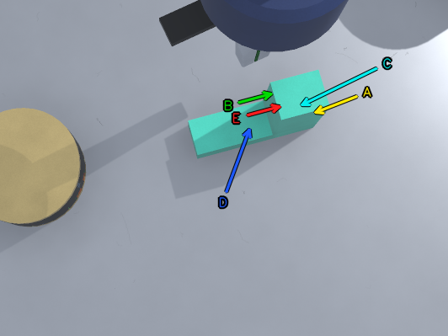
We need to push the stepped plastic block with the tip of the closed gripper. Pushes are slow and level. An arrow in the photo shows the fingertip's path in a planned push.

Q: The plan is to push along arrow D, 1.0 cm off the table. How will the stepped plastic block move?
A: It slides, and turns clockwise by about 25° (seen from above).

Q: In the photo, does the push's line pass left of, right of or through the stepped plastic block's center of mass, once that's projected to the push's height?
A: Left of it

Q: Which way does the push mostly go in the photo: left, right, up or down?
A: up
